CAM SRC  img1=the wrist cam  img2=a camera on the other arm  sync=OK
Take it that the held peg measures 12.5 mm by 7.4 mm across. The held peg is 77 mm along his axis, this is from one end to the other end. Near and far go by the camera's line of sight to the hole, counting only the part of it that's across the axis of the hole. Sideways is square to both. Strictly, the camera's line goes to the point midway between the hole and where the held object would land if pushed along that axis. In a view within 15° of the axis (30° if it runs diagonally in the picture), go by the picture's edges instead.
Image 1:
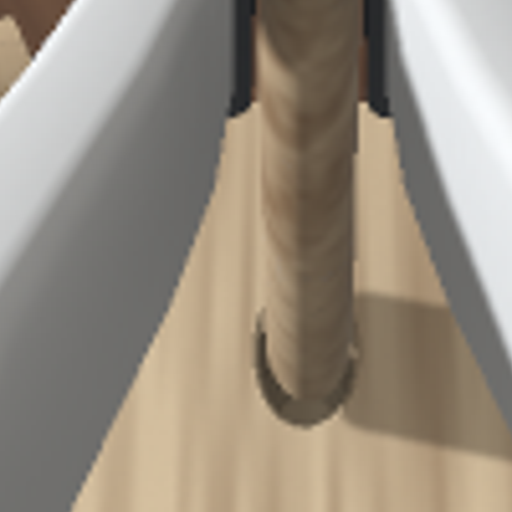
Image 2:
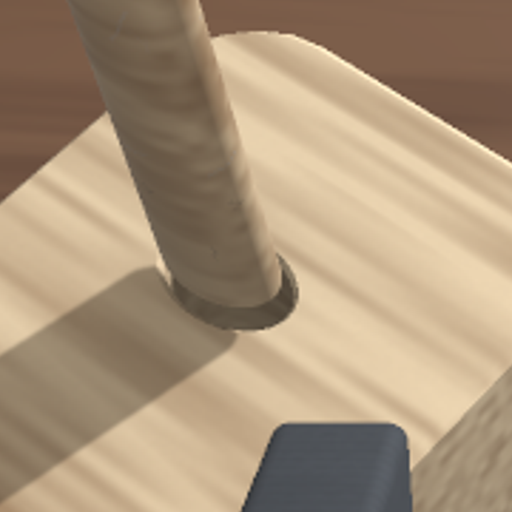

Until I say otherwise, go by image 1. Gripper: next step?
It's lined up and straight, so slide it straight in.
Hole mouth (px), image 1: [306, 348]
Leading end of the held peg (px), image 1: [308, 330]
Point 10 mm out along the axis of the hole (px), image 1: [307, 285]
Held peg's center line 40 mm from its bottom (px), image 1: [309, 43]
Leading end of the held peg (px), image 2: [220, 261]
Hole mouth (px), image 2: [227, 277]
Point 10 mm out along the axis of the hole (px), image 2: [203, 208]
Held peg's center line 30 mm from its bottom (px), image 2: [142, 29]
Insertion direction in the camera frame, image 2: [0.02, 0.62, 0.78]
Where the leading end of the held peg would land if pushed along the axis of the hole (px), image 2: [226, 279]
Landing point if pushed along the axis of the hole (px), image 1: [308, 347]
